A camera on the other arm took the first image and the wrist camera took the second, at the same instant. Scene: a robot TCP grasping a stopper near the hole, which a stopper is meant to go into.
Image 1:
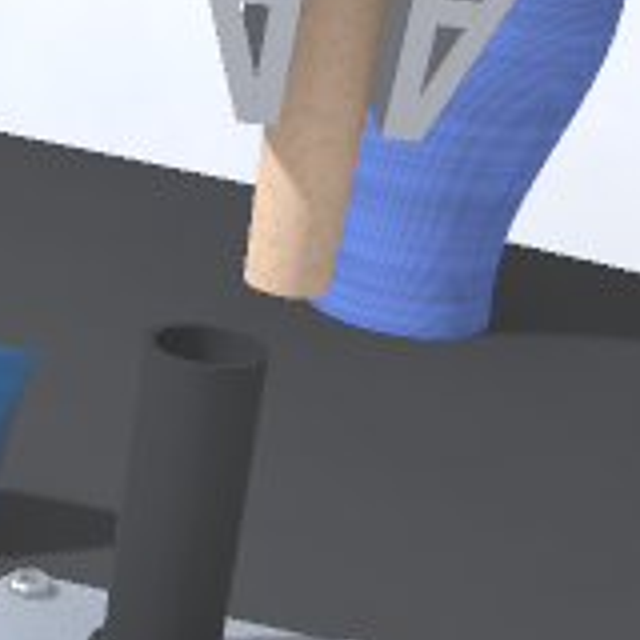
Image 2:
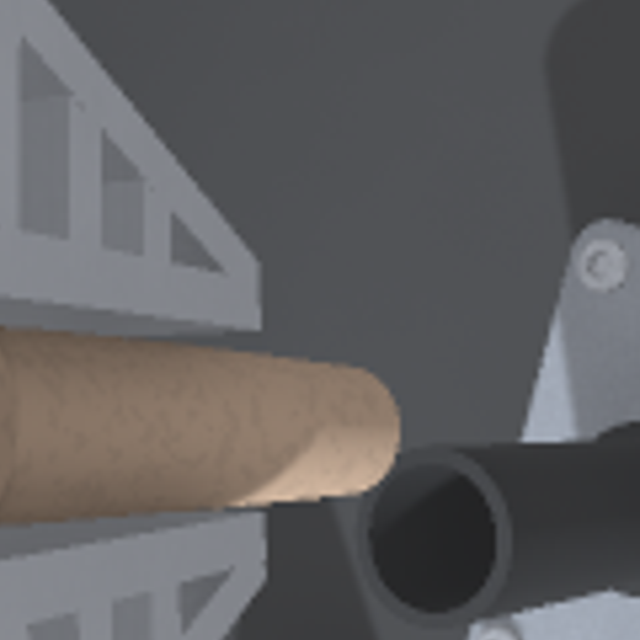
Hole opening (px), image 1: (205, 344)
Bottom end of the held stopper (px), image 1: (286, 283)
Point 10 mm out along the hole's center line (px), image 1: (216, 269)
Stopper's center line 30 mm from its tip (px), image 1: (325, 52)
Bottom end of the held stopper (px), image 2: (346, 430)
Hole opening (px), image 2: (431, 538)
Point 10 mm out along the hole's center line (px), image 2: (367, 547)
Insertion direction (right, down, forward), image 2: [0.50, -0.04, 0.86]
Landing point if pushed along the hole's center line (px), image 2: (397, 429)
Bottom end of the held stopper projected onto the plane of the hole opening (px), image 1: (277, 341)
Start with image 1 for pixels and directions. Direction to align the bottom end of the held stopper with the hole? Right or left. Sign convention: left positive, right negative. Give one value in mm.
8.9
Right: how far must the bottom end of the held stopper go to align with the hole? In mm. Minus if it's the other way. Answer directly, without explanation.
-8.9
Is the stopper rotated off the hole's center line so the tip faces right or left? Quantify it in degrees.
Left, 1°
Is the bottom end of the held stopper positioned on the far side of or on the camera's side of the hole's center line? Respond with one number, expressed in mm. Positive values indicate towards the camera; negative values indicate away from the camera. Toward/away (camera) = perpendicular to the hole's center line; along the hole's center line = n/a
-5.0
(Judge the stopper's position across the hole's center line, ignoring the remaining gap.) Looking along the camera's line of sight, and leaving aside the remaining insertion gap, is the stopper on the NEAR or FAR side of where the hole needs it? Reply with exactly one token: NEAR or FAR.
FAR
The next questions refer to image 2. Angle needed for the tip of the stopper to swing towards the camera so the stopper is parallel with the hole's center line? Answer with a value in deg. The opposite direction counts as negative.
1
